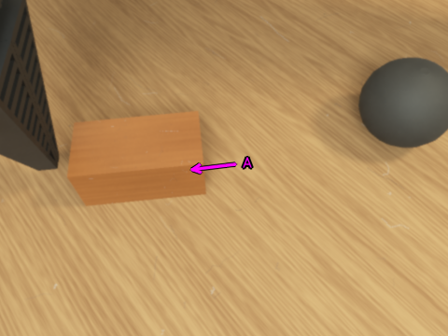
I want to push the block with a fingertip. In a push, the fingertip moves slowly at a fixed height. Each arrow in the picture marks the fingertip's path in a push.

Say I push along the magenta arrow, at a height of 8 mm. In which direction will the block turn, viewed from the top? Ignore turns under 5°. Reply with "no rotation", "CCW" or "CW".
no rotation
